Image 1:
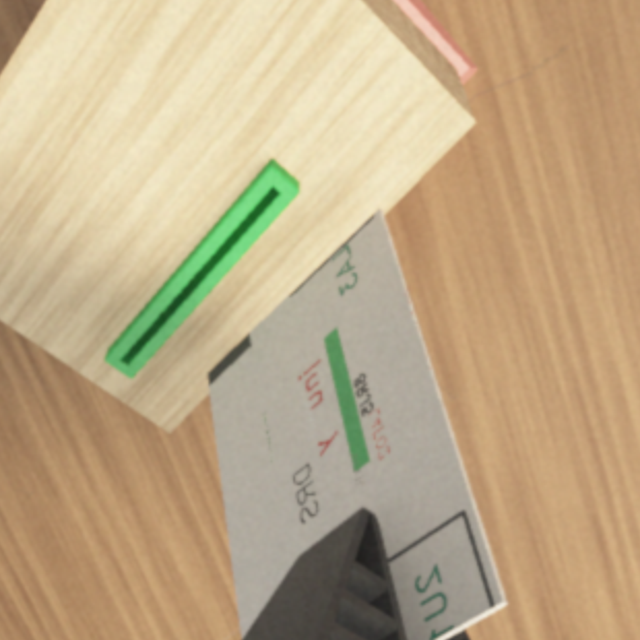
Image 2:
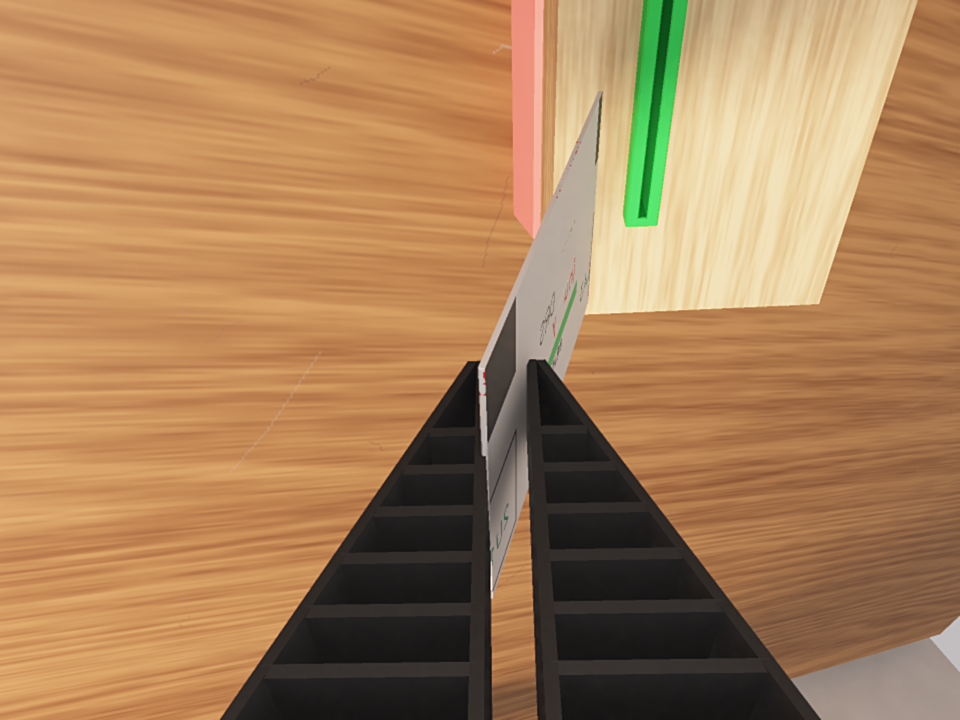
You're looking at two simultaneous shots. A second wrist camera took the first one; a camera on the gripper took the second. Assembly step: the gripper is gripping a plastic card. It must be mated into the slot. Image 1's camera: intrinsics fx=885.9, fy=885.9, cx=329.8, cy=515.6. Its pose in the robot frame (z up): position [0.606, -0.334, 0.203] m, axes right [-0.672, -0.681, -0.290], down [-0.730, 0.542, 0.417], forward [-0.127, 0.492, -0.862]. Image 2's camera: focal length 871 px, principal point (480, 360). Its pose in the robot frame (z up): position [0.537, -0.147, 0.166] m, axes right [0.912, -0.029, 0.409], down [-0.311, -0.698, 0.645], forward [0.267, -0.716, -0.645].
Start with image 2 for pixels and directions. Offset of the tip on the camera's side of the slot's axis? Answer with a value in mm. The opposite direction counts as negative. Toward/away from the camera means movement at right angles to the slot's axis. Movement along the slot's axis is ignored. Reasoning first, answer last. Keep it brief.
Image 2: tip at (593, 205), slot at (654, 115)
Image 1: tip at (287, 297), slot at (194, 282)
Let g be the gap along the axis, d the offset away from image 2's camera, and s the offset to the right in image 2
s ≈ -17.6 mm
In image 2 it looks 13.8 mm out along the axis: 0.54 g + 0.84 d + 0.07 s = 13.8
In image 1 it looks -2.7 mm out along the axis: 0.47 g - 0.87 d - 0.11 s = -2.7
Solving: g = 10.6 mm, d = 11.1 mm
Final answer: -11.1
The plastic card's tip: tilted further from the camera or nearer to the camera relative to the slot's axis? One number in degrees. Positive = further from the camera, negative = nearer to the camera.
+9
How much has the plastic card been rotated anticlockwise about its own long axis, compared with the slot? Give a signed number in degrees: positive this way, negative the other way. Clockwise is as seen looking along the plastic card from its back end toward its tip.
0
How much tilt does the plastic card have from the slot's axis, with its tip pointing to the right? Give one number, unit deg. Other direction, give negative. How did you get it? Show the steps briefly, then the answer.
Tip at (593, 205)
50 mm back along its center line: (540, 349)
If it were straight, that would be at (624, 368)
The difference has a component of 74.7 px to the left
At about 5.5 px/mm, that's 74.7 / 5.5 = 13.6 mm
Its back end leans asin(13.6 / 50) = 16° that way, so its tip points to the right
Final answer: +16
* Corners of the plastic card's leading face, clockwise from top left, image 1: (210, 368), (373, 211), (376, 214), (213, 370)
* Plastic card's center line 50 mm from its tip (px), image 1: (328, 492)
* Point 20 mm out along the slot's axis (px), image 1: (183, 329)
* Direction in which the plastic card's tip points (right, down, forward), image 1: [-0.17, -0.82, 0.54]
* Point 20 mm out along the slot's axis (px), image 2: (671, 167)
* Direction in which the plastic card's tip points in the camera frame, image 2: [0.28, -0.65, 0.71]
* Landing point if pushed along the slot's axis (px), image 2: (587, 178)
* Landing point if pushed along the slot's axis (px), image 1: (289, 273)
